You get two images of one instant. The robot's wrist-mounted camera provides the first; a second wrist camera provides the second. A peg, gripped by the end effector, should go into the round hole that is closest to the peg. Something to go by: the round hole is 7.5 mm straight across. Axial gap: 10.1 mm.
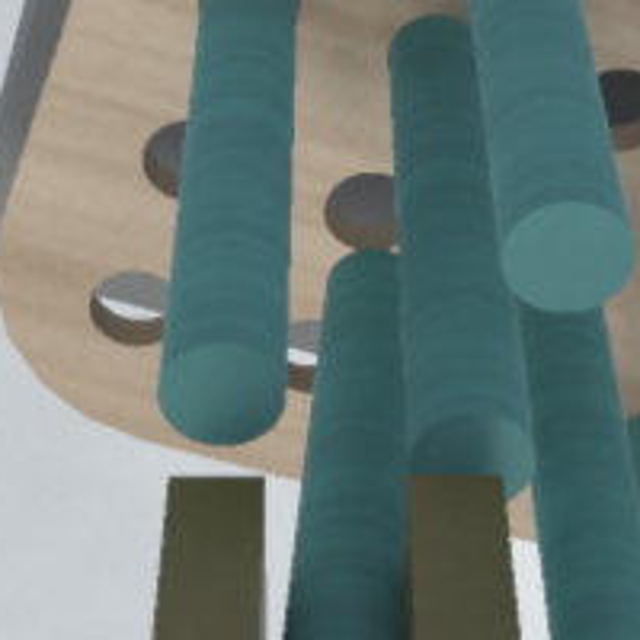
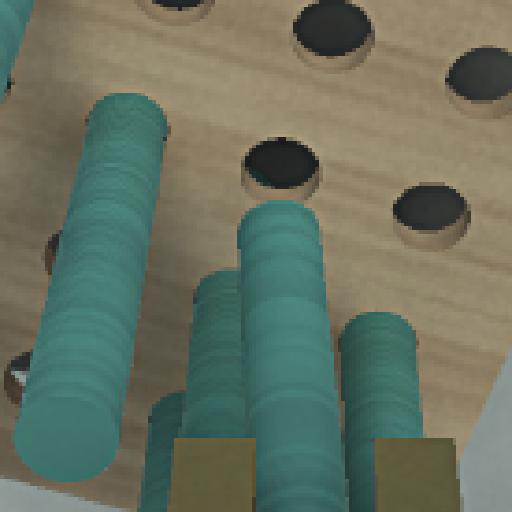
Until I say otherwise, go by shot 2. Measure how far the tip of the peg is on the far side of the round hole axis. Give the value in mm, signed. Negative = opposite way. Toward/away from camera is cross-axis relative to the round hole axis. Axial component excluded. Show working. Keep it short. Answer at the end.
Shot 2: tip at [279, 232], round hole at [280, 173]
Shot 1: tip at [374, 291], round hole at [371, 212]
Let g be the gap along the axis, d the offset away from shot 2's camera, and s the offset to the right in shot 2
s ≈ 0.0 mm
In shot 2 it looks 5.1 mm out along the axis: 0.5 g + 0.87 d = 5.1
In shot 1 it looks 5.8 mm out along the axis: 0.57 g - 0.82 d - 0.05 s = 5.8
Solving: g = 10.2 mm, d = 0.0 mm
Final answer: 0.0
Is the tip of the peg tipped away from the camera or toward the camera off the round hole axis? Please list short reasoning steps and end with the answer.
Tip at [279, 232]
20 mm back along its center line: [291, 398]
If it were straight, that would be at [275, 370]
The difference has a component of 29.5 px away from the camera
At about 10.76 px/mm, that's 29.5 / 10.76 = 2.7 mm
Its rear end leans asin(2.7 / 20) = 8° that way, so its tip points toward the camera
Final answer: toward
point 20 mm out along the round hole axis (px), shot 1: [376, 379]
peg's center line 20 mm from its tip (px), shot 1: [361, 443]
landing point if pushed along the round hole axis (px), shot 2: [280, 173]
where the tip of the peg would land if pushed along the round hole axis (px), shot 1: [371, 212]
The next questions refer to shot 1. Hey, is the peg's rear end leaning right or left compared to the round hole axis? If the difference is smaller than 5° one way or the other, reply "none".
none
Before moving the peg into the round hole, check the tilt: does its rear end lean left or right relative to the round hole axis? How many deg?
3° left
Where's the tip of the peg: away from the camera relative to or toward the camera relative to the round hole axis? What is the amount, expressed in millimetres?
0.0 mm
